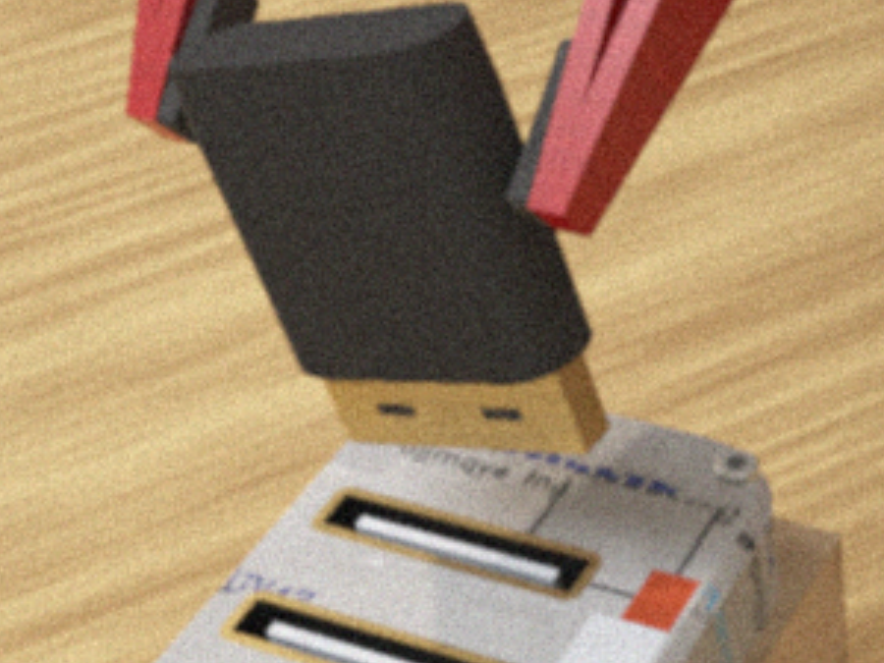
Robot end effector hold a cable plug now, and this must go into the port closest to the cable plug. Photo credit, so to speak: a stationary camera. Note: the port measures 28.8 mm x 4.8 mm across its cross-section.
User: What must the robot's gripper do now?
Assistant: Swing the cable plug's upper end 9° right and 12° to the near side, pivoting on its lower end. Roll it 2° counterclockwise, as seen from its upper end. Shift the cable plug 0.4 cm left and 0.3 cm to the far side. Then guide it straight in.
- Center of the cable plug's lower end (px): (477, 436)
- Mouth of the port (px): (454, 541)
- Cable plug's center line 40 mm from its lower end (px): (313, 38)
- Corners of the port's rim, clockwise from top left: (346, 493), (593, 560), (569, 593), (320, 523)
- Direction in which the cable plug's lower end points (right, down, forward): [0.28, 0.80, 0.53]
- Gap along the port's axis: 1.5 cm
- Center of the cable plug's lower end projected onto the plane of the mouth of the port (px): (502, 553)
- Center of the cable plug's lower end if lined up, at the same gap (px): (426, 425)
